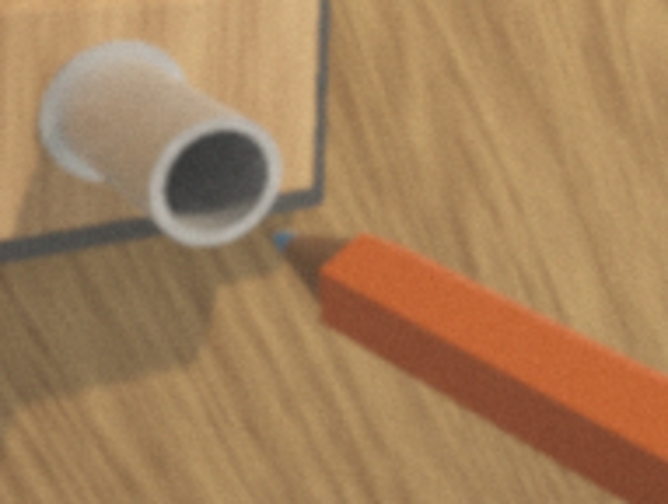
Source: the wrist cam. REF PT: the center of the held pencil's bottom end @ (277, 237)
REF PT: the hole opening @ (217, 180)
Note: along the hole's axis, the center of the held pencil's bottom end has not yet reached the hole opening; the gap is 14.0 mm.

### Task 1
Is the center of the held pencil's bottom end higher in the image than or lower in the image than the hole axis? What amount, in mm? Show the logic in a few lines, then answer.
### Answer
Leading end at (277, 237), hole at (217, 180)
Gap along the axis ≈ 14.0 mm
Pushed straight in, it lands at (226, 201)
Its miss has a component of 22.7 px toward the bottom of the picture
Scale that way ≈ 8.38 px/mm
Offset = 22.7 / 8.38 = 2.7 mm
Answer: lower, 2.7 mm
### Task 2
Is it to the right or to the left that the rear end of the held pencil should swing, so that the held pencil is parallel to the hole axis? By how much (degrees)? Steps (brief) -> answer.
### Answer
Leading end at (277, 237)
50 mm back along its center line: (596, 410)
If it were straight, that would be at (536, 424)
The difference has a component of 68.8 px to the right
At about 11.19 px/mm, that's 68.8 / 11.19 = 6.1 mm
Its rear end leans asin(6.1 / 50) = 7° that way, so its leading end points to the left
Answer: left, 7°
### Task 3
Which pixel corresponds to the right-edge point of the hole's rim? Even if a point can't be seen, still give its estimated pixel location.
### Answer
(269, 168)
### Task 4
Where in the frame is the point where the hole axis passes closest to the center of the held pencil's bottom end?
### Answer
(267, 215)
